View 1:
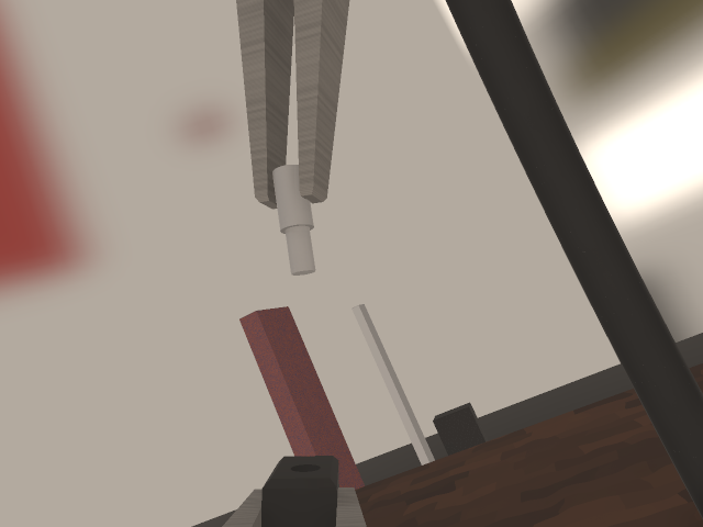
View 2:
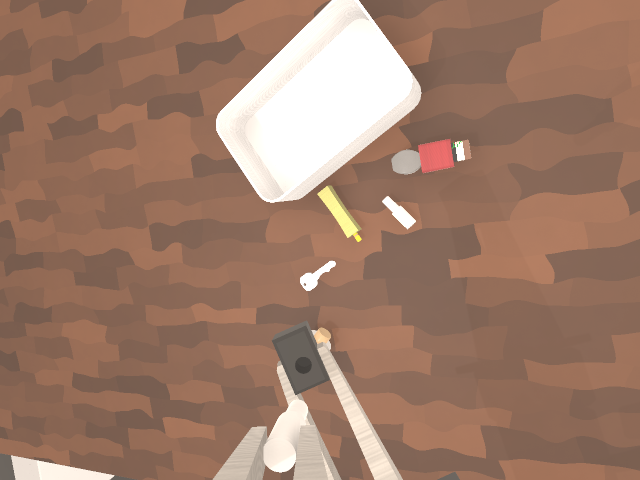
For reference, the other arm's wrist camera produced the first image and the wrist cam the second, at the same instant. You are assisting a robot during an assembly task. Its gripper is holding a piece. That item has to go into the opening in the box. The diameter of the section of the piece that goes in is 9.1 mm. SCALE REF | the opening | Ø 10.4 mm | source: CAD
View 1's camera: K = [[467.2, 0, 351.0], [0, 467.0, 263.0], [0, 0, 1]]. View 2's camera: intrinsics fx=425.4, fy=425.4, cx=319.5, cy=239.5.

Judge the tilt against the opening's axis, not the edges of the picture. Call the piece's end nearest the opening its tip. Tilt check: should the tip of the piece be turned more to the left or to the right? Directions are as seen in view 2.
left

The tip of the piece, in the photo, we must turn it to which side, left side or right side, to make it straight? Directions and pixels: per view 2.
left

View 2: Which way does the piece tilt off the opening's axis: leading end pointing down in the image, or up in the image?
up

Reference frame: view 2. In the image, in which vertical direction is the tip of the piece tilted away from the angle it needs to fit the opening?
Up

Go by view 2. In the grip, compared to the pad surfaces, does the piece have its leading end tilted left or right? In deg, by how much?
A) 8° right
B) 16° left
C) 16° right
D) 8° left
A

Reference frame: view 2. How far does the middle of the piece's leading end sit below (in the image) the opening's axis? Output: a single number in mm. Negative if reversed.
3

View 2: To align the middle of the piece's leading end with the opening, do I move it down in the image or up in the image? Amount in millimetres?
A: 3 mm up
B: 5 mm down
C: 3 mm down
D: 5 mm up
A
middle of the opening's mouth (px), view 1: (305, 468)
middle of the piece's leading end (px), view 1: (303, 272)
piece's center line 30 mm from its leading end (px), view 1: (292, 195)
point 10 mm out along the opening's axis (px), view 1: (305, 437)
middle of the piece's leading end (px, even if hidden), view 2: (298, 409)
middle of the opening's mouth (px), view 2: (303, 365)
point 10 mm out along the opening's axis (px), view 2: (302, 369)
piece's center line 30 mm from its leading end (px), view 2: (284, 441)
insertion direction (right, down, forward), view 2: [0.00, 0.04, 1.00]
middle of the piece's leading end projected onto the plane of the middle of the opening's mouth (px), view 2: (303, 369)
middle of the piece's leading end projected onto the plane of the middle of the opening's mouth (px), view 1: (302, 469)

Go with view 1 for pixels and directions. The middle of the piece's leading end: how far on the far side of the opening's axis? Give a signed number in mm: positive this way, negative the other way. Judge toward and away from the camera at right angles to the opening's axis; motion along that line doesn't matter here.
-2
